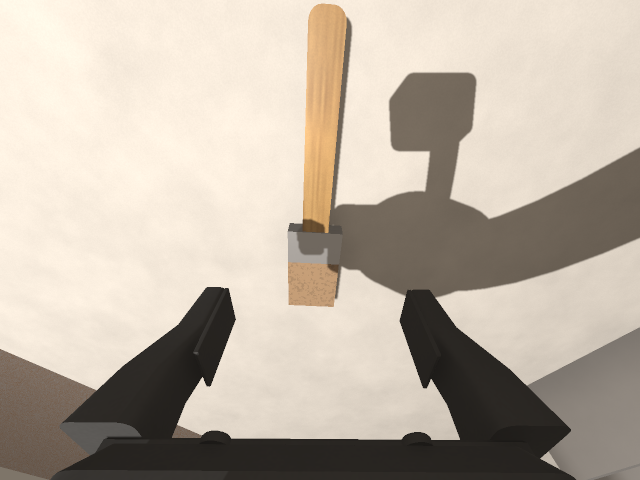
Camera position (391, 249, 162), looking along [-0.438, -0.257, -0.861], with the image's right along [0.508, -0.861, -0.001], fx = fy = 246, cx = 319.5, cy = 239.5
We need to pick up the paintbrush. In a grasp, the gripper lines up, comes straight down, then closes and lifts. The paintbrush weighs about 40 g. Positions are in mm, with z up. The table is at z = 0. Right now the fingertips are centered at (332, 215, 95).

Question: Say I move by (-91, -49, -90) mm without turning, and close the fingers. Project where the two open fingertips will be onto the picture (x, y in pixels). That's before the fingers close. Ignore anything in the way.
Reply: (278, 314) and (349, 315)

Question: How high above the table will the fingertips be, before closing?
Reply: 5 mm

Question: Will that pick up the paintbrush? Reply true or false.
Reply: false
